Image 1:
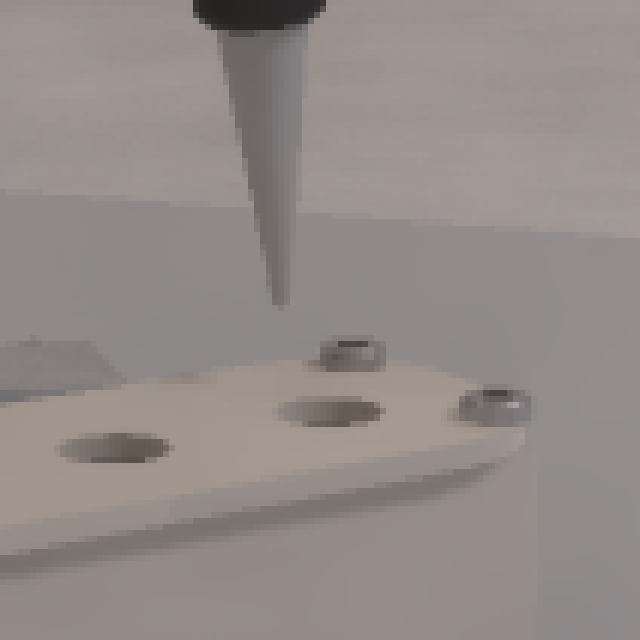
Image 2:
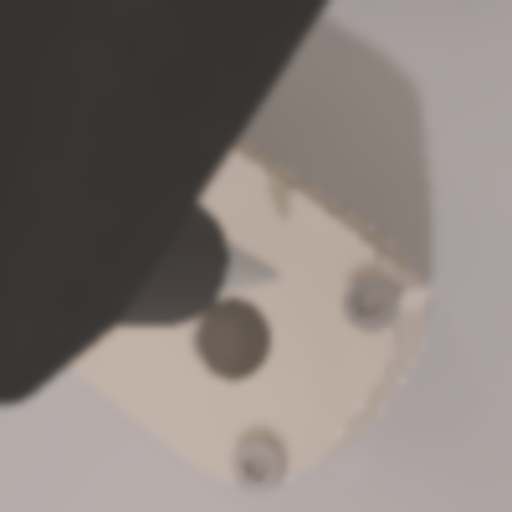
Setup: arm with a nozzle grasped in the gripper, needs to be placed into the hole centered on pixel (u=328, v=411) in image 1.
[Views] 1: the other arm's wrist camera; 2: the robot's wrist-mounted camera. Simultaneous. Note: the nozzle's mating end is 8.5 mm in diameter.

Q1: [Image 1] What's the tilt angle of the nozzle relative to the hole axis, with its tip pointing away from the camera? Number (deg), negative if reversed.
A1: 3
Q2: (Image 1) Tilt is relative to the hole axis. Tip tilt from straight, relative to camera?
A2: 3° away from the camera.
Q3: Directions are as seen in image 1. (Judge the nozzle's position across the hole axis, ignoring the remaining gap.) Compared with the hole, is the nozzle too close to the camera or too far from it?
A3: Too far
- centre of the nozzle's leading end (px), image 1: (282, 303)
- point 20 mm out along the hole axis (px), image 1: (327, 193)
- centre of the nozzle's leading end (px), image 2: (271, 275)
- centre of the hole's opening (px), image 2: (231, 338)
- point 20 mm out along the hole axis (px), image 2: (174, 346)
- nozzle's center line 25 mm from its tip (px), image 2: (178, 261)
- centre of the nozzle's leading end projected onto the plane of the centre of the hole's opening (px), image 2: (289, 276)
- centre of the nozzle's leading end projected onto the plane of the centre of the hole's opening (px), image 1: (283, 386)
